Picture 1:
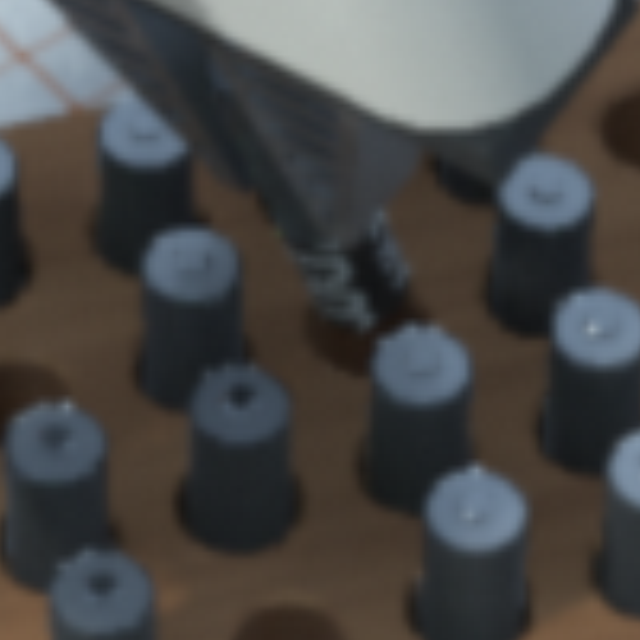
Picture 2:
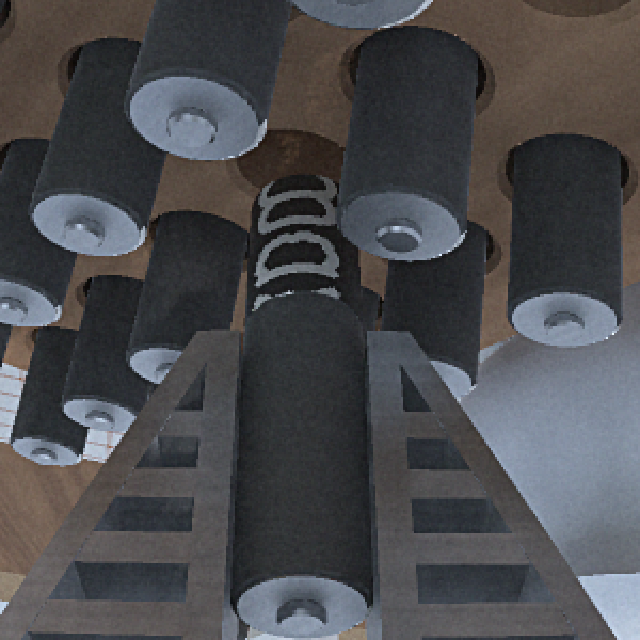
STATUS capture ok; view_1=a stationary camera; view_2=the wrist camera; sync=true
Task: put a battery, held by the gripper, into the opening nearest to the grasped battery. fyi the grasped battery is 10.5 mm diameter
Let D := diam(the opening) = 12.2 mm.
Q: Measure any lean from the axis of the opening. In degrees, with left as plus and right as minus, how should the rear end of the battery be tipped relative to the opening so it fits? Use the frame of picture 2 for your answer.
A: +5.8°

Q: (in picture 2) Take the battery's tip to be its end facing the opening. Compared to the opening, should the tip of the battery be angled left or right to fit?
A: Right.

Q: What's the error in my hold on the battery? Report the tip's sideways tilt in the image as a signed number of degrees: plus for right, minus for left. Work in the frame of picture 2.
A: -5.8°

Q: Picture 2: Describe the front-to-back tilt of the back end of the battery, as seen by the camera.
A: Leaning toward the camera

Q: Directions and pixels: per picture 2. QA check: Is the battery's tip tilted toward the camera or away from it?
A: The tip is tilted 16.0° away from the camera.

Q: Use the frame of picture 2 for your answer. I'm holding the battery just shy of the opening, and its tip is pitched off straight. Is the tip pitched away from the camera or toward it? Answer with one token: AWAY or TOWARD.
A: AWAY

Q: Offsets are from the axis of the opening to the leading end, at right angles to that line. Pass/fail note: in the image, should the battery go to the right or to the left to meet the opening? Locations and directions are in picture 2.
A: To the left

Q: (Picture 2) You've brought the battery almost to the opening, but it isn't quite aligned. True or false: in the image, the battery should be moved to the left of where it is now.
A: True

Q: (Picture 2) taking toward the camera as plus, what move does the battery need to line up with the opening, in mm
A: +0.8 mm

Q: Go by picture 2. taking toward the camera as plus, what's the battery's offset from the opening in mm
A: -0.8 mm
